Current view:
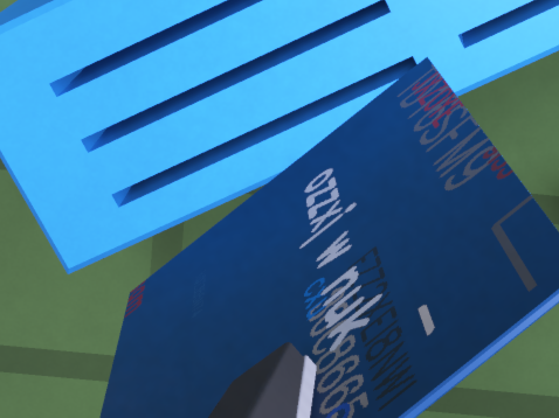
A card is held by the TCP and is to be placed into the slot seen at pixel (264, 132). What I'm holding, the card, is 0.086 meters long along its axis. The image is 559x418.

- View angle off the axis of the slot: 19°
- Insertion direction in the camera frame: [-0.02, -0.21, 0.98]
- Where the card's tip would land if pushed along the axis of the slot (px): (297, 116)
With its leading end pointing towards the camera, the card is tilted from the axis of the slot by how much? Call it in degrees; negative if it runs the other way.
-6
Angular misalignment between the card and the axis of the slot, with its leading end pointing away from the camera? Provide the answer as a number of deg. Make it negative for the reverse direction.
6
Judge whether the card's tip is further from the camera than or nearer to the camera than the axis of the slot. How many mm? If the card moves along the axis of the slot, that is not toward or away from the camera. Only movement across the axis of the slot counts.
4.3 mm nearer
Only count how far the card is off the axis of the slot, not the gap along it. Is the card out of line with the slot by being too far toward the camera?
Yes
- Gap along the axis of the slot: 27.9 mm
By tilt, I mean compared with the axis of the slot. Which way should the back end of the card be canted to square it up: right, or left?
It should be canted left.
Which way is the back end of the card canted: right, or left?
It's canted right.
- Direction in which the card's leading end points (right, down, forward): [-0.15, -0.14, 0.98]
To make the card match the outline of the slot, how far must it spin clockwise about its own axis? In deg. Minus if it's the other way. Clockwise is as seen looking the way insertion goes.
12
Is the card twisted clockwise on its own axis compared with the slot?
No
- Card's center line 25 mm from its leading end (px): (286, 232)
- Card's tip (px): (281, 175)
